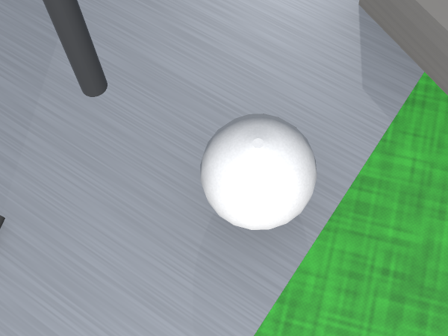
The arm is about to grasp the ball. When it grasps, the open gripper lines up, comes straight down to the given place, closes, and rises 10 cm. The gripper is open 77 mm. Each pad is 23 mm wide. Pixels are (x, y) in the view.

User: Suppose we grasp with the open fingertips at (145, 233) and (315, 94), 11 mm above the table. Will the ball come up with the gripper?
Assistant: Yes.
